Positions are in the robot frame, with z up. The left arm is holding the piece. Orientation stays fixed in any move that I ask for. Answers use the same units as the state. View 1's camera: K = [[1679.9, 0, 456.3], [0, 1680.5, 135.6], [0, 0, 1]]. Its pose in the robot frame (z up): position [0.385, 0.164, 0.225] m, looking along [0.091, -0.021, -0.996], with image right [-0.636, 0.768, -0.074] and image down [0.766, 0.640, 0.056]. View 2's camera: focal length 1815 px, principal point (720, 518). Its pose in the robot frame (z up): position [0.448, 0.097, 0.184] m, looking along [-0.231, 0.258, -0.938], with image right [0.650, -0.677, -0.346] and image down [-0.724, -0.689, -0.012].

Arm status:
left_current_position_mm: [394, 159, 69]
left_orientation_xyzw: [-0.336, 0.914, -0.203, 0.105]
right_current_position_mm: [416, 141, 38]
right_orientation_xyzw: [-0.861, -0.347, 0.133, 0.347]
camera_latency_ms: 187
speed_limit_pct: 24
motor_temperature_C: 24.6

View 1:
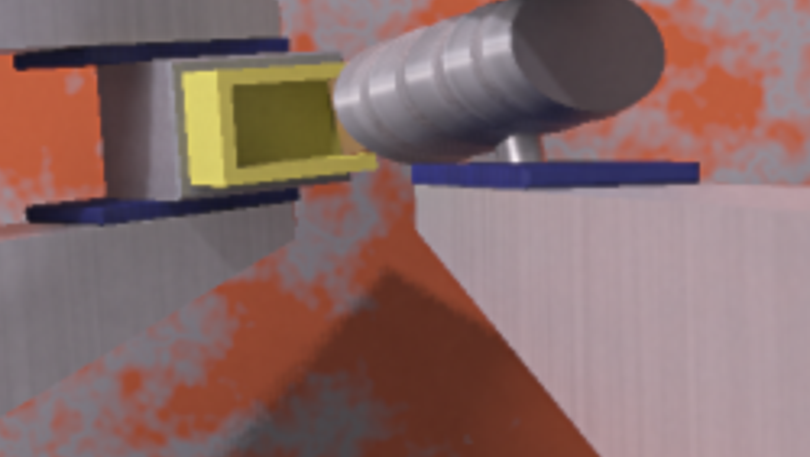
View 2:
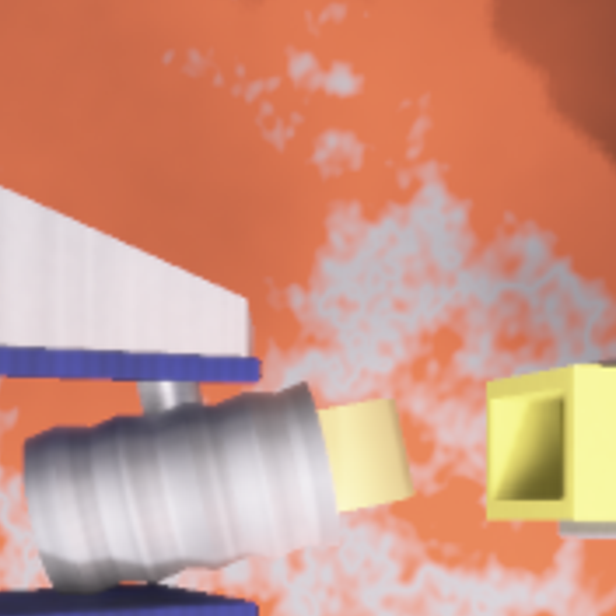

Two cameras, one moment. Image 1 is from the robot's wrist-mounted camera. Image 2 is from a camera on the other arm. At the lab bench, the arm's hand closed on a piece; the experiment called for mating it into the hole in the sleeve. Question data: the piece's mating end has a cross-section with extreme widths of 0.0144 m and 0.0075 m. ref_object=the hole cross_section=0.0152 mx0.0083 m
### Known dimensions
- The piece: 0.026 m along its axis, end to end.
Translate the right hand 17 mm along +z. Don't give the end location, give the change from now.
[0, 0, 17]

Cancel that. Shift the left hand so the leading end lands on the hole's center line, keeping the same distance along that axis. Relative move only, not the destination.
[2, -2, 3]

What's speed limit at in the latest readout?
24%
